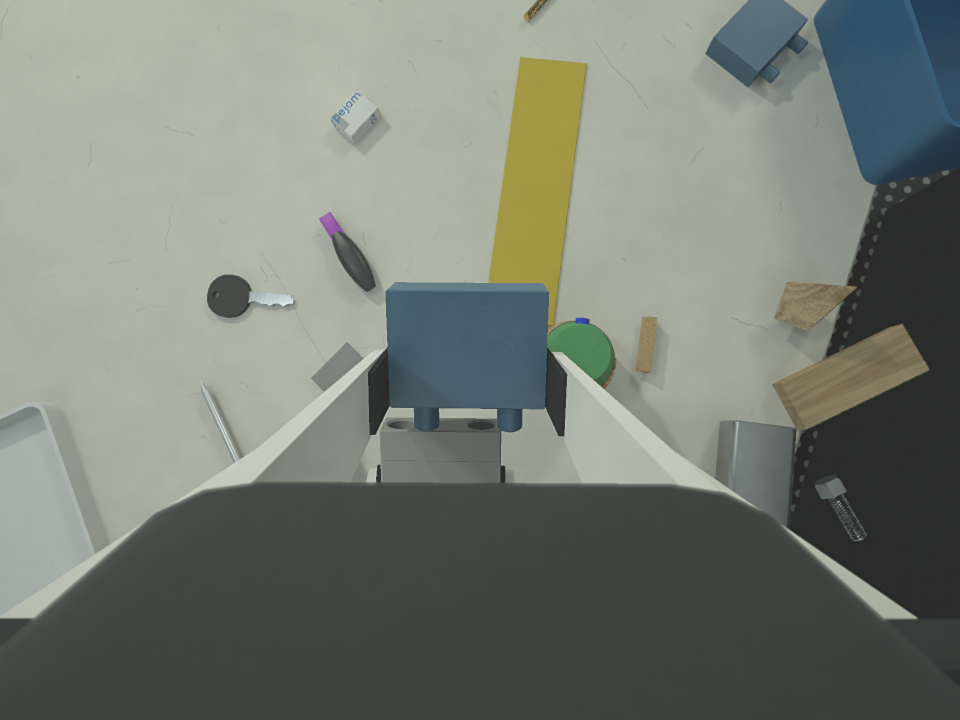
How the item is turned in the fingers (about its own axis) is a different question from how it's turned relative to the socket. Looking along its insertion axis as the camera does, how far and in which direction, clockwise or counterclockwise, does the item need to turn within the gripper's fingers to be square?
It needs to turn 2° counterclockwise in the fingers.

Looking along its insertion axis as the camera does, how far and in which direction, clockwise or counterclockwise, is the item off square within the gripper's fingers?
It's 2° clockwise off square in the fingers.

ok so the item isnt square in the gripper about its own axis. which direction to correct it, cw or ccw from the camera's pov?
ccw

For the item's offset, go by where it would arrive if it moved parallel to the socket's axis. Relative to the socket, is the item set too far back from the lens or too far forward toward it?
Too far forward toward the lens, 8.6 mm.

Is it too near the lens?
Yes

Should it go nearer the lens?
No

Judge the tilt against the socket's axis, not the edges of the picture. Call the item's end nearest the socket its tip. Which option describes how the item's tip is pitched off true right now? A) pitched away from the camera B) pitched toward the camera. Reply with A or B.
A

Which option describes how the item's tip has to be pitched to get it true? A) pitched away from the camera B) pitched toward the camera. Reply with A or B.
B

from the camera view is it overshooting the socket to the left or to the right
to the right

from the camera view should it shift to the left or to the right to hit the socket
to the left
